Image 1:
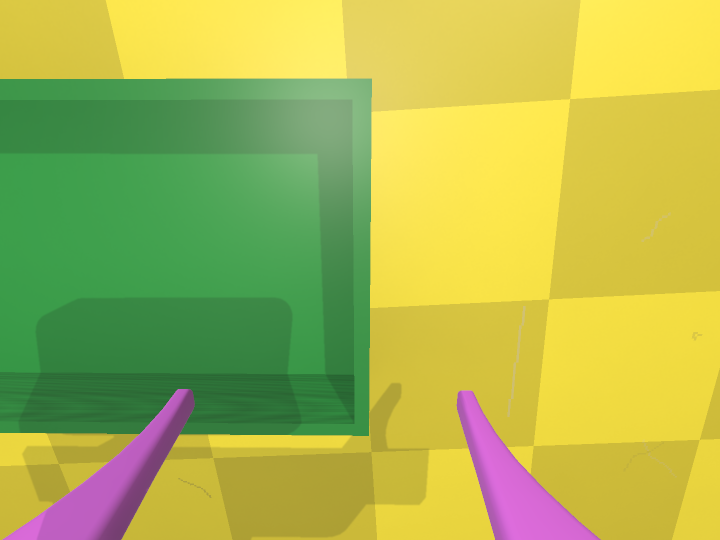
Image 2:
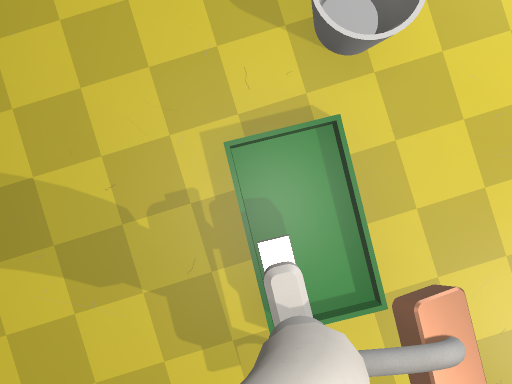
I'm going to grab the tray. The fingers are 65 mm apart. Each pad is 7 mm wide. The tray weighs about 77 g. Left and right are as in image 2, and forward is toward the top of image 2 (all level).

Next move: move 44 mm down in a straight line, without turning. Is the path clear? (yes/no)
no
